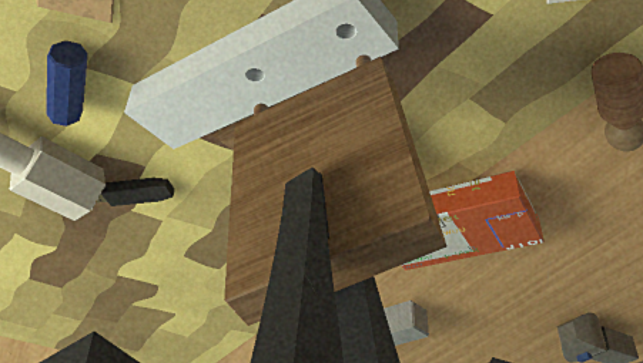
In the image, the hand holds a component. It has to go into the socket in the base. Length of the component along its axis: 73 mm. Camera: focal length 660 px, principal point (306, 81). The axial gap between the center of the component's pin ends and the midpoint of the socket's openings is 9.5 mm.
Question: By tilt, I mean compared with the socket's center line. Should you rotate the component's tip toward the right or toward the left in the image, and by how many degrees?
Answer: Toward the right, 5°

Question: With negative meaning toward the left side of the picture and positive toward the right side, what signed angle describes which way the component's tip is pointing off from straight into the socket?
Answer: -5°

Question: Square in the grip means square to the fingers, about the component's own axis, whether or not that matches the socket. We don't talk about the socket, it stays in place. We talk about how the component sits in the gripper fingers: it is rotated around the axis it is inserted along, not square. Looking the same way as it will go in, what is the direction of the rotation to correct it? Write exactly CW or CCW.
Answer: CCW

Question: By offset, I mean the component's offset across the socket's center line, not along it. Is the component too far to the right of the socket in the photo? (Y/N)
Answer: Y

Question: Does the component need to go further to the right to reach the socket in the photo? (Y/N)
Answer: N

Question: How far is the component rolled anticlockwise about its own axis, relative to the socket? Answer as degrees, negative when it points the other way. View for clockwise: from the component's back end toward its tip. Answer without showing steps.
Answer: -8

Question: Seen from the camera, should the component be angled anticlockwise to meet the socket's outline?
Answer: Yes

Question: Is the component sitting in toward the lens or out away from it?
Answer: out

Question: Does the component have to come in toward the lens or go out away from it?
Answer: in

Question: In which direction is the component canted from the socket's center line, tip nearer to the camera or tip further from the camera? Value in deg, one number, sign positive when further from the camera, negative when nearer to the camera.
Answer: 15

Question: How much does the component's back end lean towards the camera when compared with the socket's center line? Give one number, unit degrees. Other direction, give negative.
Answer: 15

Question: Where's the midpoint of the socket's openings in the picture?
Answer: (298, 54)

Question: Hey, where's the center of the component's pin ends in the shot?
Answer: (311, 85)

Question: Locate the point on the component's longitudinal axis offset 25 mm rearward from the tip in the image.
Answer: (317, 135)

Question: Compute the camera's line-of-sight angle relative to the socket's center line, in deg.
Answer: 45

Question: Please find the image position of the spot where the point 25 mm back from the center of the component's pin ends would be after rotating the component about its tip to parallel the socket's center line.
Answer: (307, 153)

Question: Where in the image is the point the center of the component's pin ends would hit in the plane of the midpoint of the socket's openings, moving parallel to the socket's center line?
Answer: (312, 62)
